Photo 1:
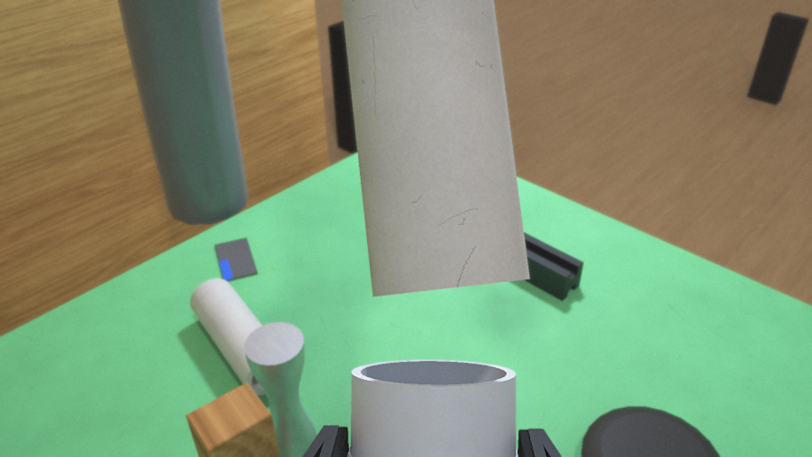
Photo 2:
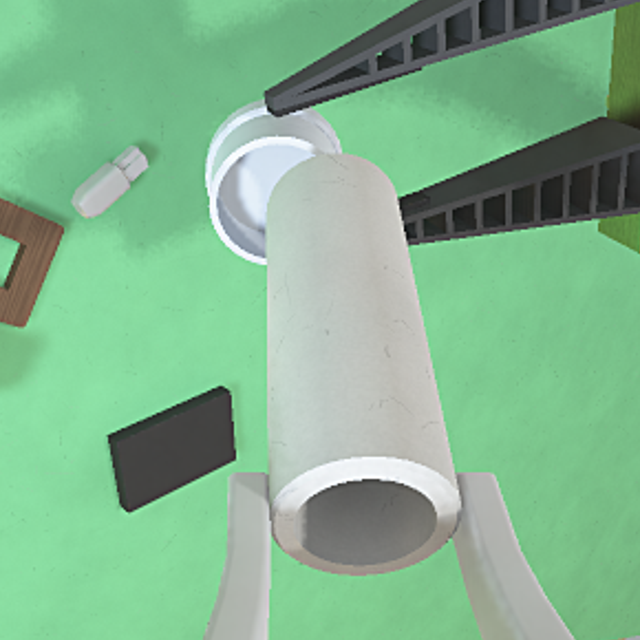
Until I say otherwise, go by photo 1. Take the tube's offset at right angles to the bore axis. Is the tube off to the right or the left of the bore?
It's off to the right.
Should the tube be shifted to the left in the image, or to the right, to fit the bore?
It should be shifted to the left.
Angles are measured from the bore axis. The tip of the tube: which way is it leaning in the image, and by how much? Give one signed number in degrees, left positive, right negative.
-7°
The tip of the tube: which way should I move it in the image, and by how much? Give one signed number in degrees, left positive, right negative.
7°
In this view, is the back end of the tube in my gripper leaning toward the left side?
Yes
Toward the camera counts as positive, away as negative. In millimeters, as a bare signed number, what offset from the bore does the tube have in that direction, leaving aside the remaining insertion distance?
12.7
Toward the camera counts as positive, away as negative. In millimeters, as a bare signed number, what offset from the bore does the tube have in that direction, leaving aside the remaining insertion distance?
12.7
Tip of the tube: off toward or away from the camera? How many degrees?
Toward, 2°
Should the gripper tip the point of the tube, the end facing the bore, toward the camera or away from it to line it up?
Away from it
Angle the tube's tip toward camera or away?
away
